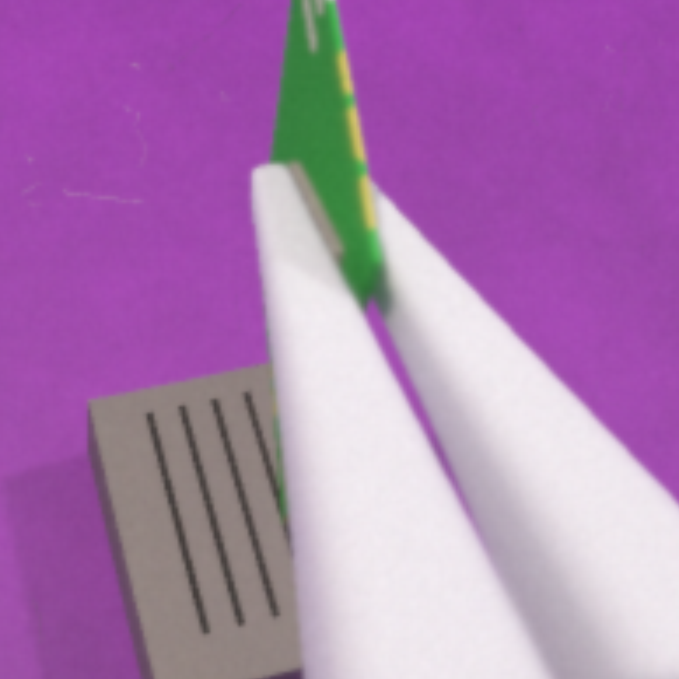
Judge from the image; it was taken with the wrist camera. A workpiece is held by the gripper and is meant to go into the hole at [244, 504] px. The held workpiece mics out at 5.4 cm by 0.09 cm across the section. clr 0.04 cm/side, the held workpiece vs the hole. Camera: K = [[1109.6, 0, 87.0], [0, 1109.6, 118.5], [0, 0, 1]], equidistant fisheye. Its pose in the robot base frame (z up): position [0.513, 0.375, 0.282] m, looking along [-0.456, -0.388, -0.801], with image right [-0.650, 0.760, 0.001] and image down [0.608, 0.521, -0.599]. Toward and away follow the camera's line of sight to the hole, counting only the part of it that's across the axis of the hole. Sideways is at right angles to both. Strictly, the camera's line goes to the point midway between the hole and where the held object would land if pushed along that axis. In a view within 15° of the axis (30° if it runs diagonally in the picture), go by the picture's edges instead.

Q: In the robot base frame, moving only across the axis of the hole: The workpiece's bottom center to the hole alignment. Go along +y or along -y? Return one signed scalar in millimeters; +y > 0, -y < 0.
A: +4
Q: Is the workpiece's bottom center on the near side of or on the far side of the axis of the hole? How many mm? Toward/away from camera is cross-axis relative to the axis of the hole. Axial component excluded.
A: 0 mm
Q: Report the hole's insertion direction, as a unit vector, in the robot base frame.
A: [0.00, 0.00, -1.00]
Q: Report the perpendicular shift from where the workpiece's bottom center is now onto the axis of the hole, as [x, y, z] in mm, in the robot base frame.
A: [-0.9, 4.4, 0.0]
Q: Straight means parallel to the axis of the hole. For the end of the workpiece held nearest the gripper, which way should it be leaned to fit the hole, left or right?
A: right
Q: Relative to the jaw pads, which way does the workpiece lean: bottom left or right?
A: Right
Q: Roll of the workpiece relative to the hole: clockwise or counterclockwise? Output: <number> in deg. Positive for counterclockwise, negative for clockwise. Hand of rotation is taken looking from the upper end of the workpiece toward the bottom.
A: -12
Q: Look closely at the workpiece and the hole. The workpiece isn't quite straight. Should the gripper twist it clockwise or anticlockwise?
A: anticlockwise
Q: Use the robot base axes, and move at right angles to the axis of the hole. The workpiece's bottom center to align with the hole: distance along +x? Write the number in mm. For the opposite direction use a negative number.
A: -1
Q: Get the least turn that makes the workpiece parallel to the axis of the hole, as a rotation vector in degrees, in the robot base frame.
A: [-3, -1, 0]
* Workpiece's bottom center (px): (272, 375)
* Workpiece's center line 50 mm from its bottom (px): (306, 222)
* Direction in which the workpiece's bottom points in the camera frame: [0.05, 0.61, 0.79]
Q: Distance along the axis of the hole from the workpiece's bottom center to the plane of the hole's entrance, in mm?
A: Unclear at this size: about 49 to 76 mm. A closer look would help.
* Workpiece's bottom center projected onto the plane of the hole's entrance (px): (226, 496)
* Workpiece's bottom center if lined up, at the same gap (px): (296, 386)
